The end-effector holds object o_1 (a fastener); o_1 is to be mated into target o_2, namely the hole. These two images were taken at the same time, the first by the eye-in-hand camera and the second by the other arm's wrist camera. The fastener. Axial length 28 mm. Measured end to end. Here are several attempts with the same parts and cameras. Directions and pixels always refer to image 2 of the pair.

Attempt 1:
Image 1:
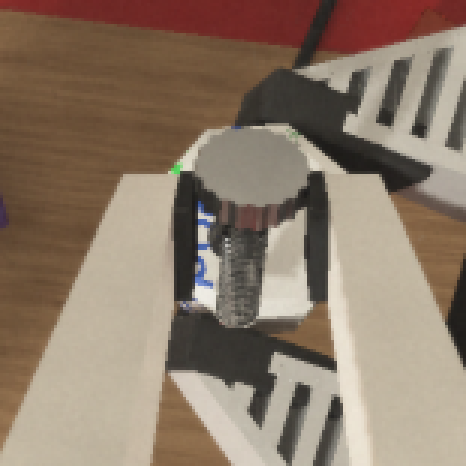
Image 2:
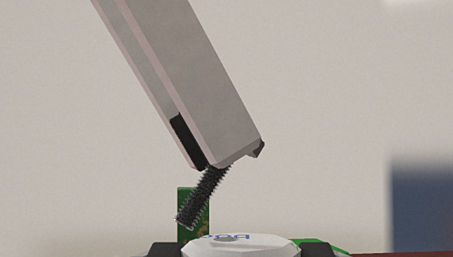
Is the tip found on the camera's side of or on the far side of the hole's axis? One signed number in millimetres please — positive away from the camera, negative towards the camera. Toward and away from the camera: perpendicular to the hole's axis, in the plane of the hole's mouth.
-3
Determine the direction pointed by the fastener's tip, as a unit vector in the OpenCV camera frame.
[-0.52, 0.85, -0.12]
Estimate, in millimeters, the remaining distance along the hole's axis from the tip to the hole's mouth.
4 mm

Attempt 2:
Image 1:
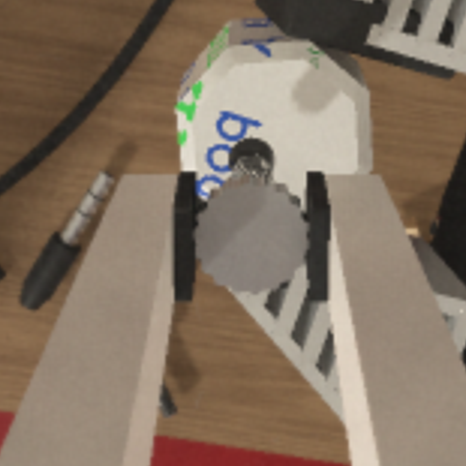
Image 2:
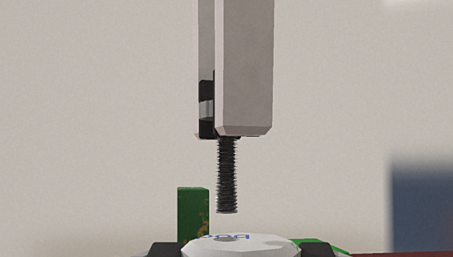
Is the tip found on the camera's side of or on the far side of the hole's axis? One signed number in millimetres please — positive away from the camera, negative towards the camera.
0
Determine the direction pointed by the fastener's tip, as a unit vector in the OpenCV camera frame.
[0.00, 1.00, 0.00]
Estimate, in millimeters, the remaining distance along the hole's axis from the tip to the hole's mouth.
7 mm

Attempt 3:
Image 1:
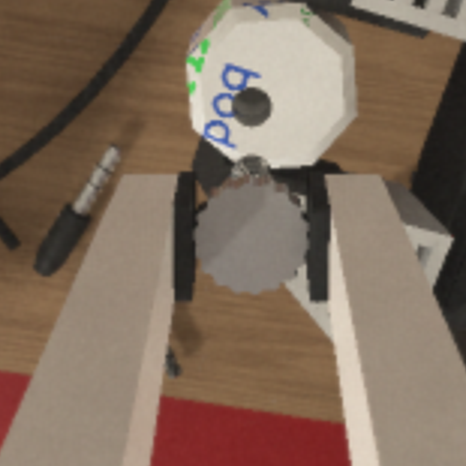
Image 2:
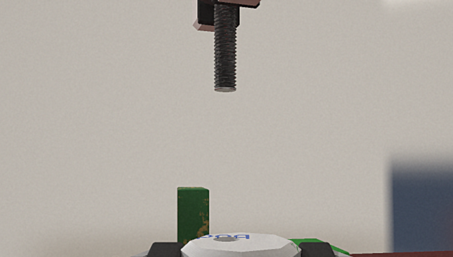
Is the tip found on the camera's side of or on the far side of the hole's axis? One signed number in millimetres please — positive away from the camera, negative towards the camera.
0
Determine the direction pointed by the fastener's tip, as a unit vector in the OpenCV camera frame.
[0.00, 1.00, 0.00]
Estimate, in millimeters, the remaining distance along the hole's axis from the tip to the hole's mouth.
38 mm

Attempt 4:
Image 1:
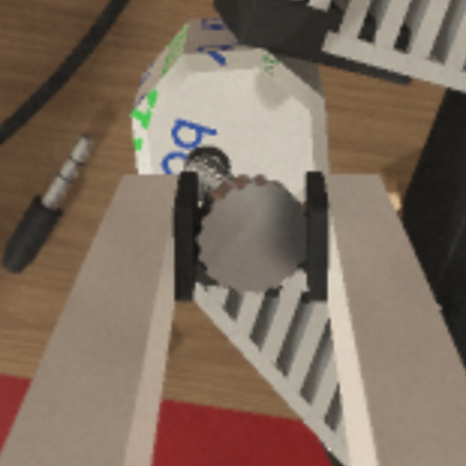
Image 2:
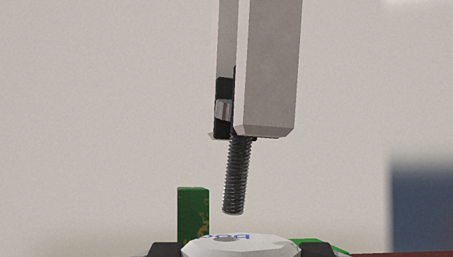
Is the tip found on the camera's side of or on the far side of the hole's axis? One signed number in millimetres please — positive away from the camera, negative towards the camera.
0
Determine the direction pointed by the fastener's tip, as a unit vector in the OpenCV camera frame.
[-0.12, 0.97, 0.22]
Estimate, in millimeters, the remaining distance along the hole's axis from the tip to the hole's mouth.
7 mm

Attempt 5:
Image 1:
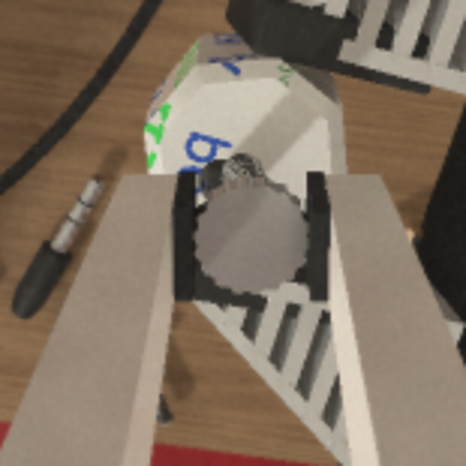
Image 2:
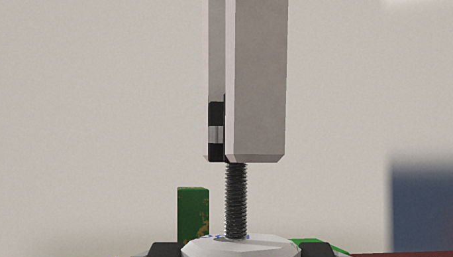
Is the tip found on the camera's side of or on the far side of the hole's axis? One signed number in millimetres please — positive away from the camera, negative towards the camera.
-2
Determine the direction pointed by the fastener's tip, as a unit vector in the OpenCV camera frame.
[-0.01, 1.00, 0.05]
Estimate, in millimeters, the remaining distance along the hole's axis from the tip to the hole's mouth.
1 mm
